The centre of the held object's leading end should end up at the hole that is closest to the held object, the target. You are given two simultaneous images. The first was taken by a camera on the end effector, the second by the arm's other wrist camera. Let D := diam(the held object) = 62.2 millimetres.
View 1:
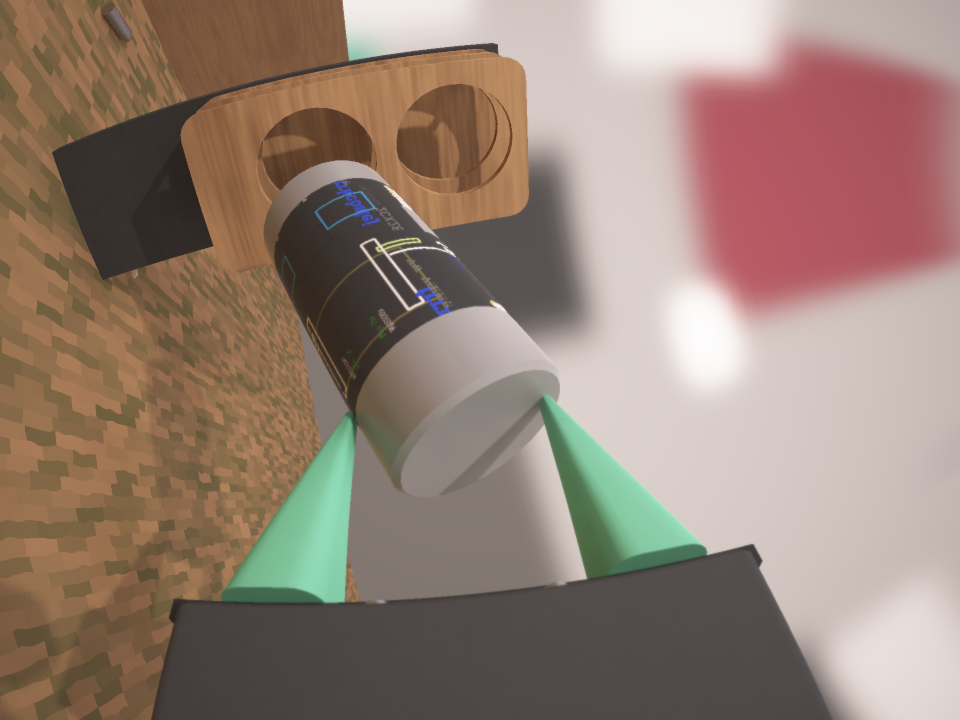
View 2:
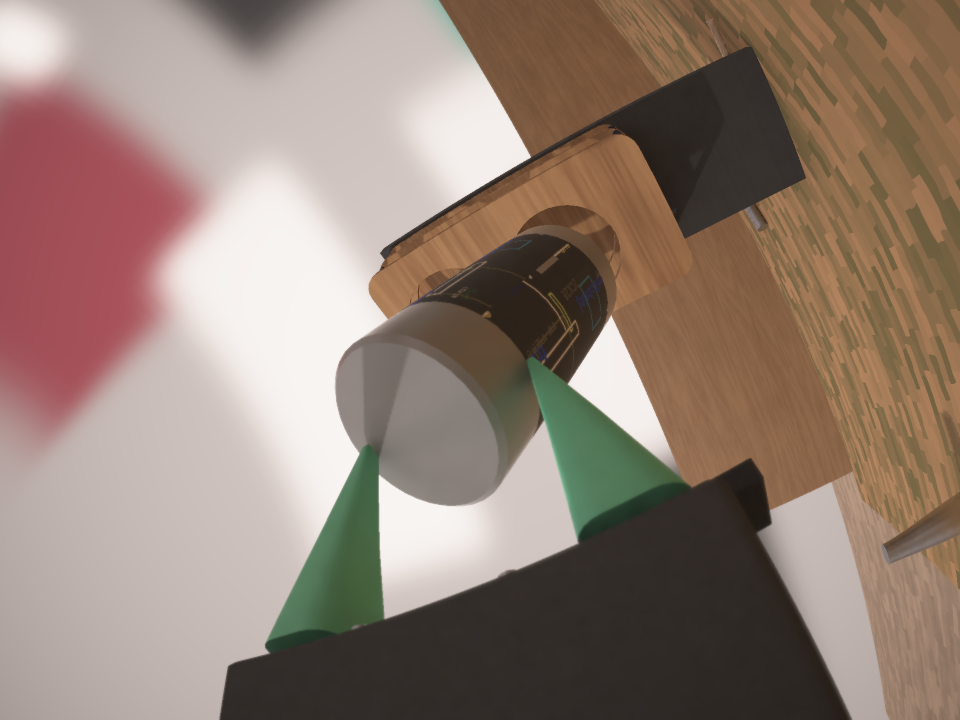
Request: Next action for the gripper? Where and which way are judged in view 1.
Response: Tilt the held object's tail end 19° to the left and 10° nearer to the camera, pivoting on its leading end. Shift the held object 5.4 mm to the left and 9.2 mm nearer to the camera. Then push it straight in.

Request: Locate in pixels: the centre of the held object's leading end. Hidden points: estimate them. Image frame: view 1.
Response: (328, 220)

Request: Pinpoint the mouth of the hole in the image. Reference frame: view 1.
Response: (316, 166)

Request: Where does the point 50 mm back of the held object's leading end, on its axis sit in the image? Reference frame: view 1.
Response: (372, 284)

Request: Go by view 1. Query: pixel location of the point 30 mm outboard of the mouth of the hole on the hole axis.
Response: (316, 184)

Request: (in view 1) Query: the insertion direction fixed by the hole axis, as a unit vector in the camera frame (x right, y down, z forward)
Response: [-0.28, -0.61, 0.74]

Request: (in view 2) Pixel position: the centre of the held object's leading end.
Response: (556, 285)

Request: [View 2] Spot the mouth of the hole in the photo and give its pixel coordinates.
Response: (566, 258)

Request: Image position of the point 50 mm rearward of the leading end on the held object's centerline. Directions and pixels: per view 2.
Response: (516, 324)

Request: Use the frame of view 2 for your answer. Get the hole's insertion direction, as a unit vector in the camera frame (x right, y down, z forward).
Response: [0.09, -0.53, 0.84]

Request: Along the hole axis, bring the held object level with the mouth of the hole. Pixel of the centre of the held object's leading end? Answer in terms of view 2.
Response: (553, 247)

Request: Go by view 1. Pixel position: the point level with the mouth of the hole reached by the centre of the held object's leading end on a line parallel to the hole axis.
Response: (326, 182)
